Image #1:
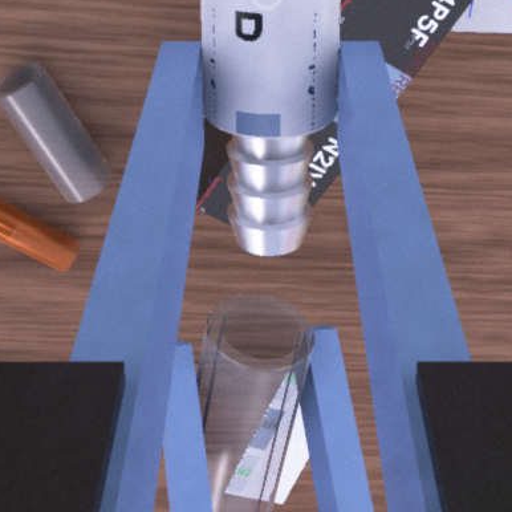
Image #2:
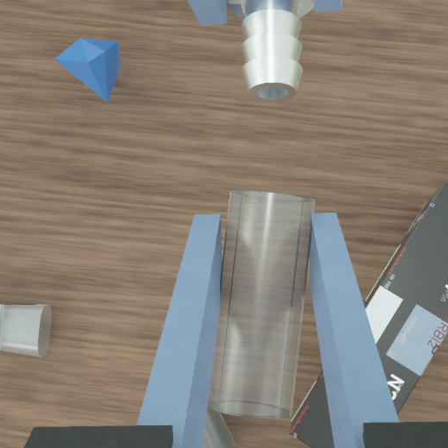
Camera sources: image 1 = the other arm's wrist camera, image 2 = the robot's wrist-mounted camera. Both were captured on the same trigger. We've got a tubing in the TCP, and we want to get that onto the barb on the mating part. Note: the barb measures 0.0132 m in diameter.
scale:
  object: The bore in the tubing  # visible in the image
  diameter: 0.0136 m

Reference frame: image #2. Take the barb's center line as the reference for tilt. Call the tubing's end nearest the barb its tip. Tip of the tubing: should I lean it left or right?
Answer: Left.
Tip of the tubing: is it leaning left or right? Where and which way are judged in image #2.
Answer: Right.
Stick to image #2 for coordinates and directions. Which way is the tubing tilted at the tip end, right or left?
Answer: Right
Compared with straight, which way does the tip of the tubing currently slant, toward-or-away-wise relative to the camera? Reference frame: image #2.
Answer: Toward the camera
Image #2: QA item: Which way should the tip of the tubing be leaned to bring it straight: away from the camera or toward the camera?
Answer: The tip should be leaned 11° away from the camera.
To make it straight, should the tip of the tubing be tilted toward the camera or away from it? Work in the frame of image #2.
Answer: The tip should be tilted 11° away from the camera.
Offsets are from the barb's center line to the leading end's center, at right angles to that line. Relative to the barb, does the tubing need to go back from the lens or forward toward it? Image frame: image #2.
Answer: Forward toward the lens, 6 mm.
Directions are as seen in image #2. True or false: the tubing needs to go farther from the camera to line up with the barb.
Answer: False
